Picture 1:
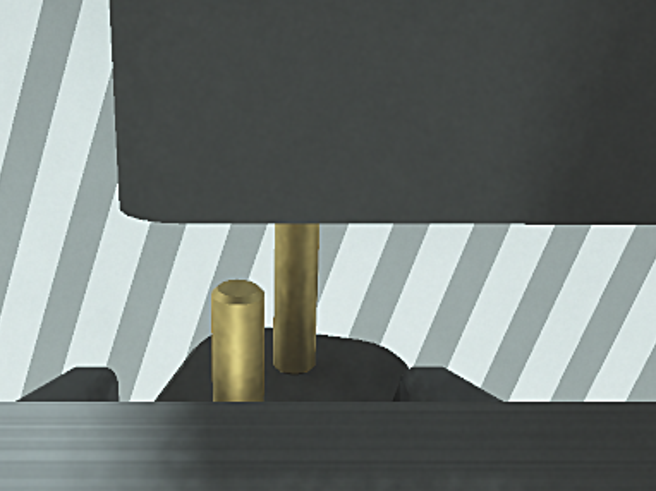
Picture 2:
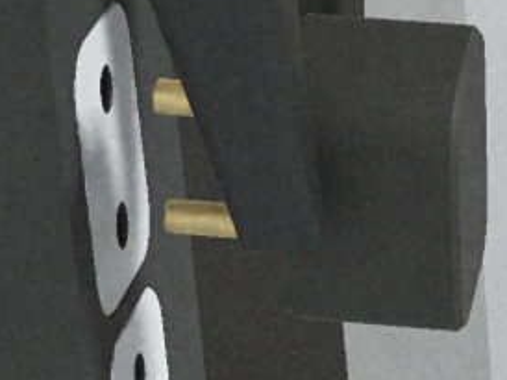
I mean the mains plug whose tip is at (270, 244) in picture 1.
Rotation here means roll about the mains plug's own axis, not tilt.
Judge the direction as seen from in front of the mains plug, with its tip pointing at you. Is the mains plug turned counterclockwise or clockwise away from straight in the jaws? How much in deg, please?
Clockwise, 17°
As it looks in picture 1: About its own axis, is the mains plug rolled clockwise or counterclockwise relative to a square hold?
Clockwise
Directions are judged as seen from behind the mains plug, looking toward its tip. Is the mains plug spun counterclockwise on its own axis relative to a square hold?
Yes
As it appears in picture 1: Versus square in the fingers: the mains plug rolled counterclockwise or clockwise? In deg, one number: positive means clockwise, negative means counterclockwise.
17
